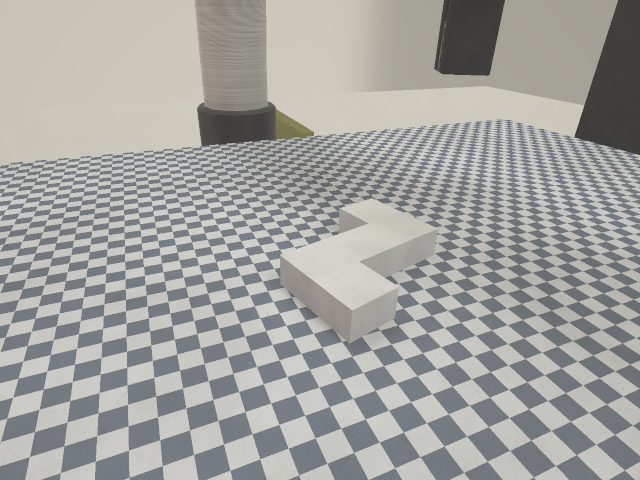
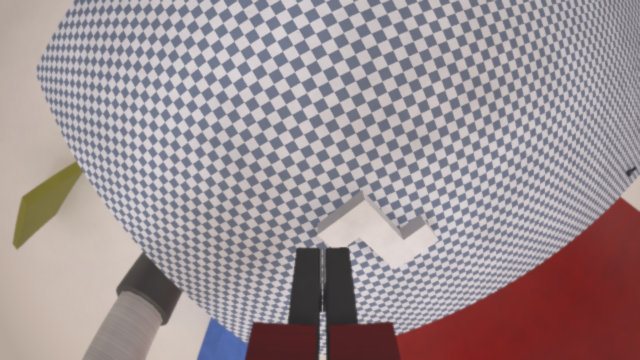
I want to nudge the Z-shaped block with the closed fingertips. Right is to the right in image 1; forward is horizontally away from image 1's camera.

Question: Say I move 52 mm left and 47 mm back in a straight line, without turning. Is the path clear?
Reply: Yes
